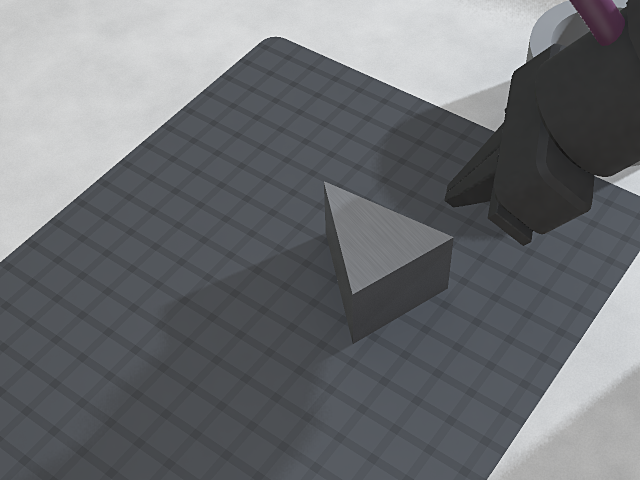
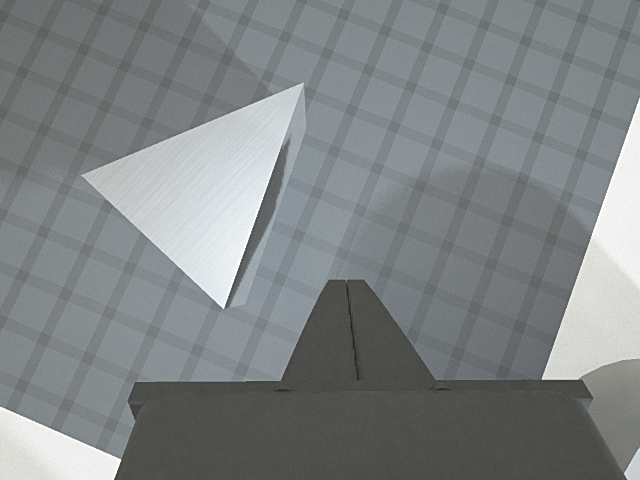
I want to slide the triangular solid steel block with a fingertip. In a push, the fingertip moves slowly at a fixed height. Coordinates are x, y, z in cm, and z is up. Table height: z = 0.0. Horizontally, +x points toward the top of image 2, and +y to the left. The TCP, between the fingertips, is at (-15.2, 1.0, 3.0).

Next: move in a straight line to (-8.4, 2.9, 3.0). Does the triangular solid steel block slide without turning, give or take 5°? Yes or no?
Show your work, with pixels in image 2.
The push goes from (345, 286) to (289, 90).
In image 2, it goes mostly up.
The center of mass is at (218, 199). Projected to the push's height, it's at (212, 194).
The push's line passes right of the center of mass.
Pushing up, right of the center of mass, turns it counterclockwise.
Answer: No

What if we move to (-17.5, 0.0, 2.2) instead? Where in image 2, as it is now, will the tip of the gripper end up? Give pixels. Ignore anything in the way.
(372, 353)

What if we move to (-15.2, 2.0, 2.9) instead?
(315, 286)

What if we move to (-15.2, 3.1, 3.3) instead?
(282, 286)

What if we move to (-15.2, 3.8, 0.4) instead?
(268, 286)

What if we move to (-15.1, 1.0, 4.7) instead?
(349, 284)
